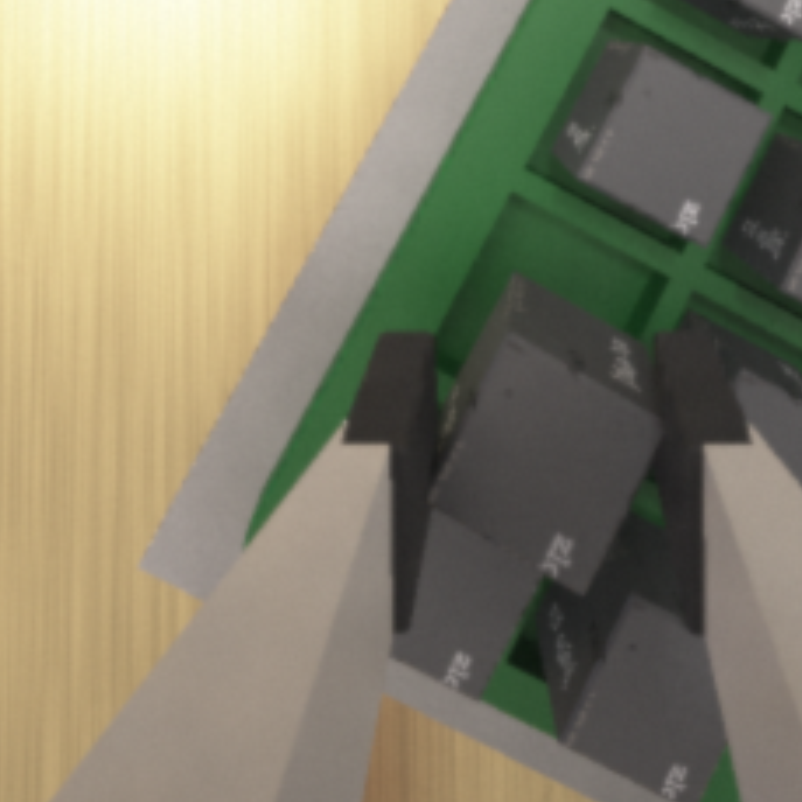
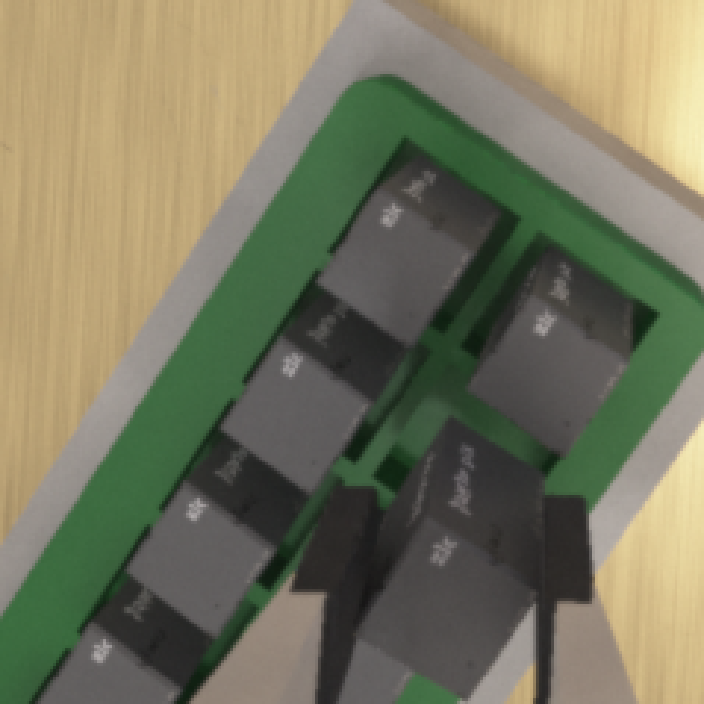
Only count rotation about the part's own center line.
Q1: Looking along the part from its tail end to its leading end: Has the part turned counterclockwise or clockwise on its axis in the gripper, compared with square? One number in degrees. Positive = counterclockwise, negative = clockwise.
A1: -29
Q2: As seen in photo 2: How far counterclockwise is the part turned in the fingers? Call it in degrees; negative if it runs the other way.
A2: -29
